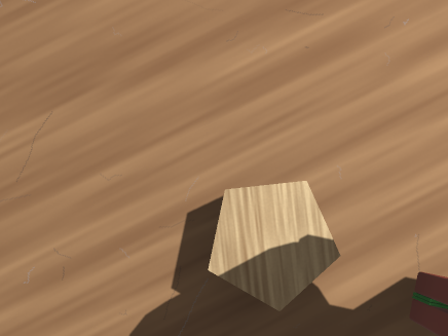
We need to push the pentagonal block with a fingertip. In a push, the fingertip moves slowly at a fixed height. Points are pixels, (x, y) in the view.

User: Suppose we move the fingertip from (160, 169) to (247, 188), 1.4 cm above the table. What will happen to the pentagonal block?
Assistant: It slides, and turns clockwise by about 20° (seen from above).

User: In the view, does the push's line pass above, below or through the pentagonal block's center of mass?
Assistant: Above it

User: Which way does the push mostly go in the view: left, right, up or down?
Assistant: right
